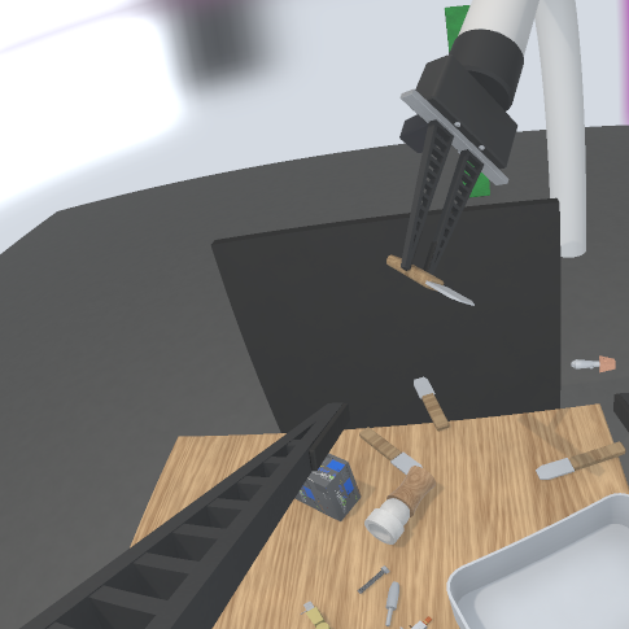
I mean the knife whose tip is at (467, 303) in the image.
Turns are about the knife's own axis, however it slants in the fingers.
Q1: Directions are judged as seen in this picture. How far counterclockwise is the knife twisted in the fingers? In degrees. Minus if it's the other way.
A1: 12.0

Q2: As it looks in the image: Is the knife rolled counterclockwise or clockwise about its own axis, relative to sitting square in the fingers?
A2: Counterclockwise

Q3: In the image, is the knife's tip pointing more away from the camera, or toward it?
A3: Toward
